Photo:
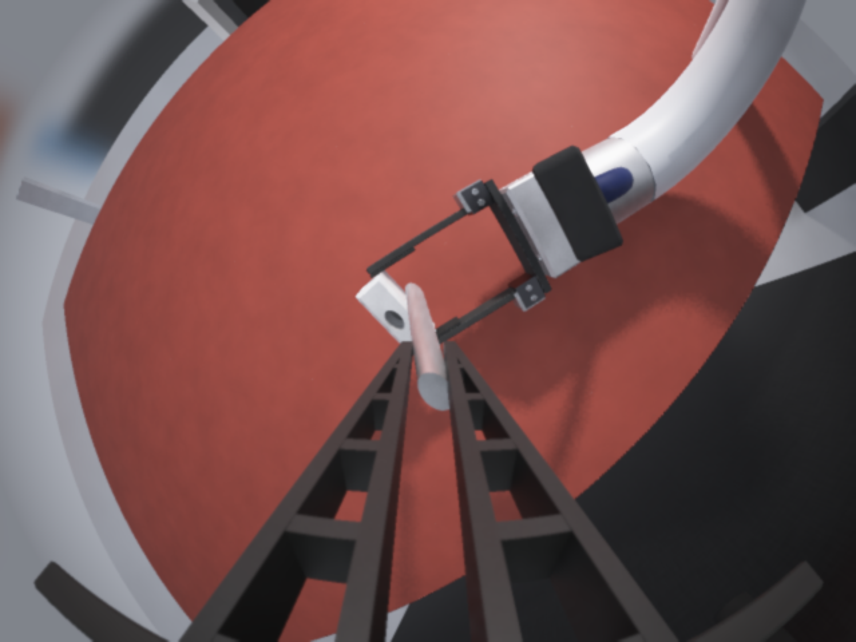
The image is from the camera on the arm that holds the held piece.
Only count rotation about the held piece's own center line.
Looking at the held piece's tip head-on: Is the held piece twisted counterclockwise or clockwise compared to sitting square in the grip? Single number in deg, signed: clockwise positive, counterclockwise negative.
31
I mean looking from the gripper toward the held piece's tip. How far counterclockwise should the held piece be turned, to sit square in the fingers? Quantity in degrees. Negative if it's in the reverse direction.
-31
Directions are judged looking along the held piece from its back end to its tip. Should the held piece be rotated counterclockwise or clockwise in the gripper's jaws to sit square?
clockwise
